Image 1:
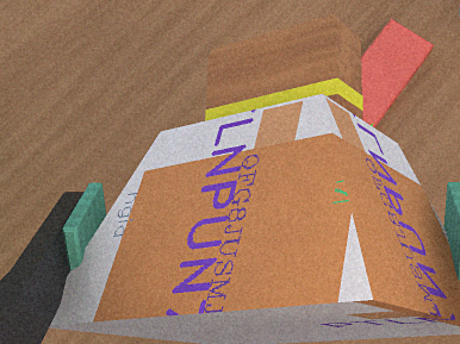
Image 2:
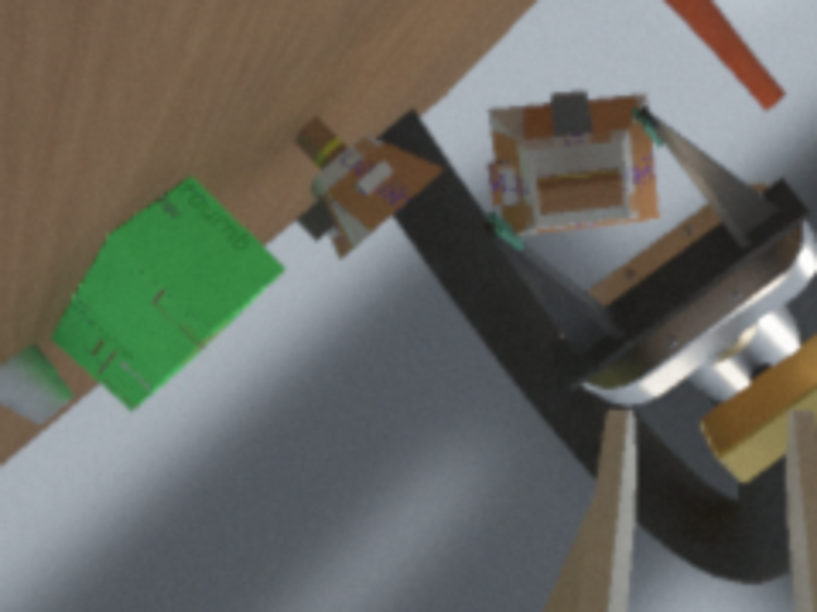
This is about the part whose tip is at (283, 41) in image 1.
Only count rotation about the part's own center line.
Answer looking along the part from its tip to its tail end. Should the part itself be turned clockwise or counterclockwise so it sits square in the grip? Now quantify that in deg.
31° counterclockwise
